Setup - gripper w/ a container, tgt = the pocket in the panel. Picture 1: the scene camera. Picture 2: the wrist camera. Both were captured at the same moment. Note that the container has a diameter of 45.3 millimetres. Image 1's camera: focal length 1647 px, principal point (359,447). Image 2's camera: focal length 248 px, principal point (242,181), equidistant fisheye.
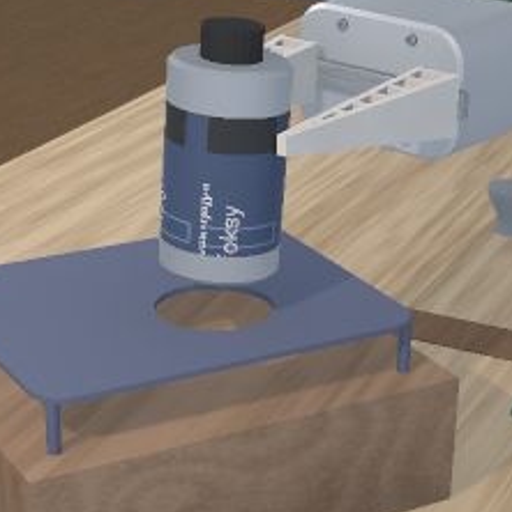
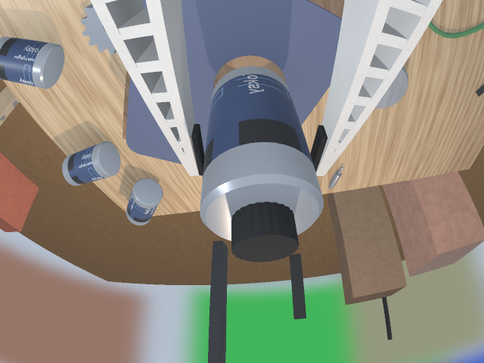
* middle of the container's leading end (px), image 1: (218,265)
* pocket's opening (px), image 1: (215,306)
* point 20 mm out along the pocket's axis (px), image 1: (215,257)
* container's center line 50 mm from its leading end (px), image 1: (226,138)
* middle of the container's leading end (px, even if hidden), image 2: (250,99)
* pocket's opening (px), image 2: (250,88)
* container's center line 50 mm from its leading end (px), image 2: (257,160)
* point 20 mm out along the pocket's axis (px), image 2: (250,106)
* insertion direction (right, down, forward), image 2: [0.00, -0.80, 0.60]
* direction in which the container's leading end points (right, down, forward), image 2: [-0.03, -0.77, 0.64]
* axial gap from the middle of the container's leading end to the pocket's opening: 16.2 mm
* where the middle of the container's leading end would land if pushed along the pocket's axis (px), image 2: (250,85)
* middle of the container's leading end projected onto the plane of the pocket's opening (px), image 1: (218,305)
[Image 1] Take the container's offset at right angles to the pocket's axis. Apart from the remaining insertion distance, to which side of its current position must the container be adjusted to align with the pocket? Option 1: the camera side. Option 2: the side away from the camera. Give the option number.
1
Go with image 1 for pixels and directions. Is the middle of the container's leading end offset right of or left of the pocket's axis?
right
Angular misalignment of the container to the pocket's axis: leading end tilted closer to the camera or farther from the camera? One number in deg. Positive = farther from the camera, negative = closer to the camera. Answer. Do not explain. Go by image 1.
-1
